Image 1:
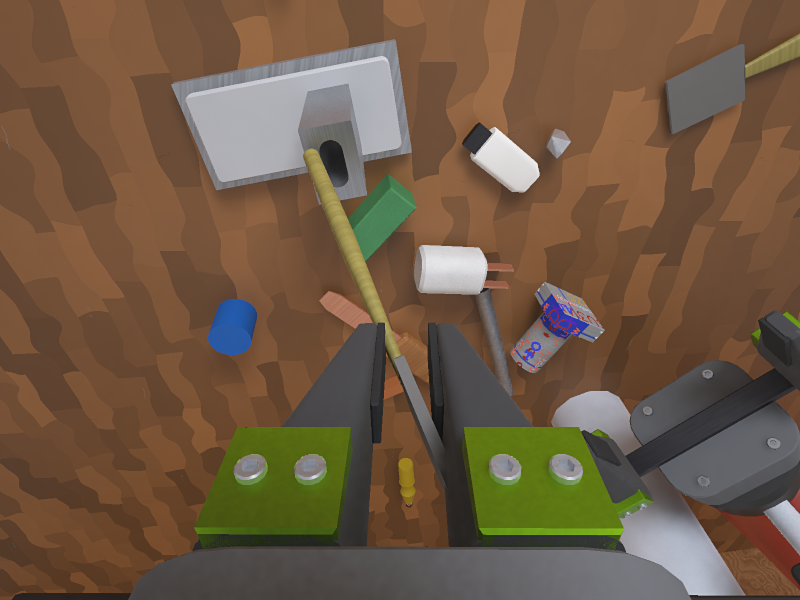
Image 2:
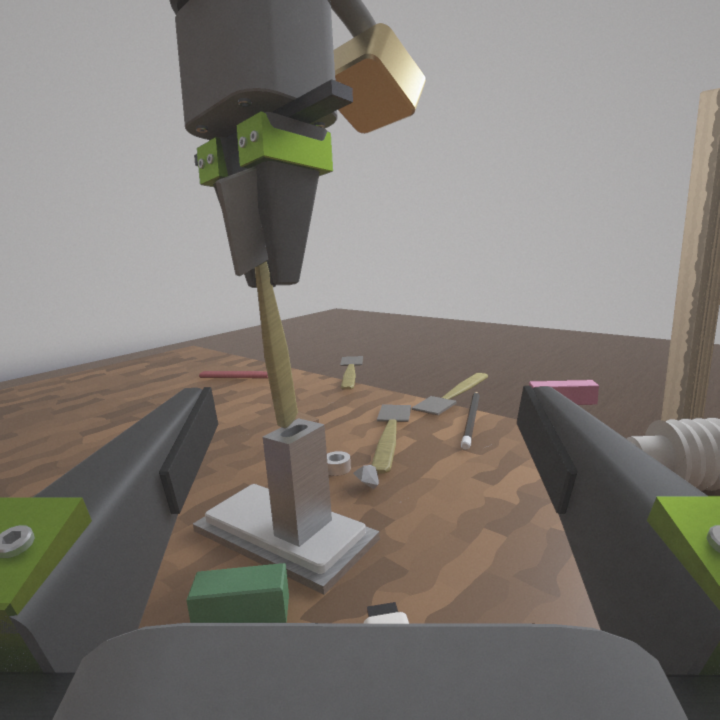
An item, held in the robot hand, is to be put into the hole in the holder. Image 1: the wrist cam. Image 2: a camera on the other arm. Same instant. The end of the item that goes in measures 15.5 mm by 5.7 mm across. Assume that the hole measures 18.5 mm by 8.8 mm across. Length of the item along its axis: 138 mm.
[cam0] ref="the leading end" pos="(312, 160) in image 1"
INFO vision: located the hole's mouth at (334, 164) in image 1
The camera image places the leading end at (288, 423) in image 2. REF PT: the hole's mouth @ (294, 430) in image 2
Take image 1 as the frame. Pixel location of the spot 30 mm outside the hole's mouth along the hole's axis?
(333, 197)

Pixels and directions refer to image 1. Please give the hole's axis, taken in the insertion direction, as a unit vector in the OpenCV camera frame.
[-0.11, -0.59, 0.80]

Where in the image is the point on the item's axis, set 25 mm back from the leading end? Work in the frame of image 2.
(282, 389)

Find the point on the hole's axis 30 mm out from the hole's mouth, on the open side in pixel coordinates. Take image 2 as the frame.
(289, 379)

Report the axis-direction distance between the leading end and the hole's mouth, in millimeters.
2

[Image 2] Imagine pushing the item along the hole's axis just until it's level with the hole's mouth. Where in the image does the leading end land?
(288, 425)

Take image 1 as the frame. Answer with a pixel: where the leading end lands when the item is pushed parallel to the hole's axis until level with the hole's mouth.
(312, 159)

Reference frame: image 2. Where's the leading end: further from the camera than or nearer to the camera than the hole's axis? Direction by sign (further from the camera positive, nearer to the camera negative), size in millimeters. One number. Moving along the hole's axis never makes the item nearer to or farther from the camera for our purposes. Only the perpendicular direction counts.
8

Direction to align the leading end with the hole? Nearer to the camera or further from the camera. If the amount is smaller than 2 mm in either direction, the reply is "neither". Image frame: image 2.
nearer

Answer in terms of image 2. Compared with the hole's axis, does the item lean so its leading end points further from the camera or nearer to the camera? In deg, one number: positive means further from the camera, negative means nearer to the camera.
21

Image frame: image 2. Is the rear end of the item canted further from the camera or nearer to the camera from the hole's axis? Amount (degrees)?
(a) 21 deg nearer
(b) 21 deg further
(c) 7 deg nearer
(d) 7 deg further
a

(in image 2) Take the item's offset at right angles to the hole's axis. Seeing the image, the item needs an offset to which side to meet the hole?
The right

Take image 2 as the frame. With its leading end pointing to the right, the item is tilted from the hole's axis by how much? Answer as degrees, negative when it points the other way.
3

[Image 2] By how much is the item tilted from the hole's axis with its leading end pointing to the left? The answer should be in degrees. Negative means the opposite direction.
-3

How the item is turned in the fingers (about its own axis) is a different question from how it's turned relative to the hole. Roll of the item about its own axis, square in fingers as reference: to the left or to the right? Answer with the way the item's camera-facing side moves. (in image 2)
right

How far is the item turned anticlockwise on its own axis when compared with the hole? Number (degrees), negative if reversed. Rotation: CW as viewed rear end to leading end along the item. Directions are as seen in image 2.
3

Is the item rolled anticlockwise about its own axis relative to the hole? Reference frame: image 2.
yes
